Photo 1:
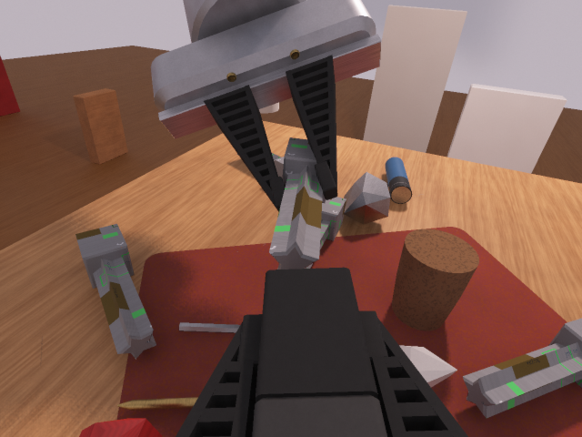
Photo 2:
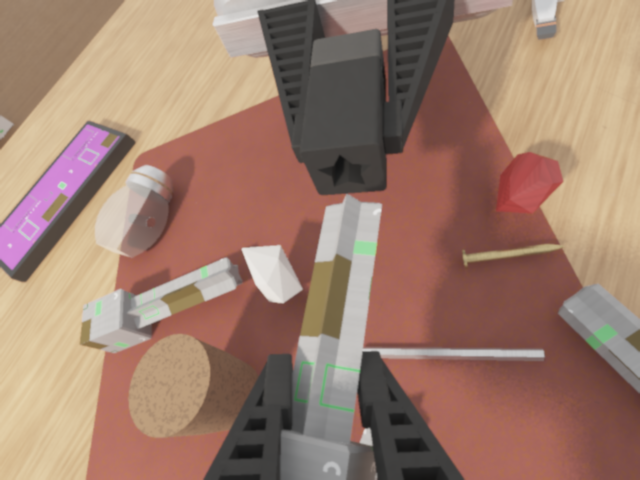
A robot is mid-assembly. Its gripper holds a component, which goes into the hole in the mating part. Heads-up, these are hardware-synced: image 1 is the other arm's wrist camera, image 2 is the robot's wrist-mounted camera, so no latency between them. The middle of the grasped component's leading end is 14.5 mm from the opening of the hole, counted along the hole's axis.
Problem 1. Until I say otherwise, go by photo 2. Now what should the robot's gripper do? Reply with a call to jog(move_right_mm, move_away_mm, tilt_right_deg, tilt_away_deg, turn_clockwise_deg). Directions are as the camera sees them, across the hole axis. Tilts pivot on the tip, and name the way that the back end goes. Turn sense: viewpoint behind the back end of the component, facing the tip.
jog(-3.9, 2.7, 6, -1, 7)
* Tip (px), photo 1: (293, 263)
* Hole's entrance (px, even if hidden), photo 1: (308, 299)
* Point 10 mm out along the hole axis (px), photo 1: (306, 276)
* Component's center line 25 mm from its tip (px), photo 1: (299, 222)
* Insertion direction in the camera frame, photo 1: [0.01, 0.54, -0.84]
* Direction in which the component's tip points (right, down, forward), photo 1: [-0.10, 0.54, -0.83]
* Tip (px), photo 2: (356, 207)
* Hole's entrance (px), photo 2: (345, 172)
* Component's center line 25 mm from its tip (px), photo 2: (343, 288)
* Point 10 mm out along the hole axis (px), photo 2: (343, 199)
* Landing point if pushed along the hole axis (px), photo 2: (357, 168)
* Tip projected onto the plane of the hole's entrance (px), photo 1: (293, 295)
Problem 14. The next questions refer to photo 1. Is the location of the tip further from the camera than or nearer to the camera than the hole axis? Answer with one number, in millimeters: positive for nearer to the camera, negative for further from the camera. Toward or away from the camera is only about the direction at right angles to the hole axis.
1.8
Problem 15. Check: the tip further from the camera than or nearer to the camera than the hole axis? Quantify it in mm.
Nearer, 1.8 mm
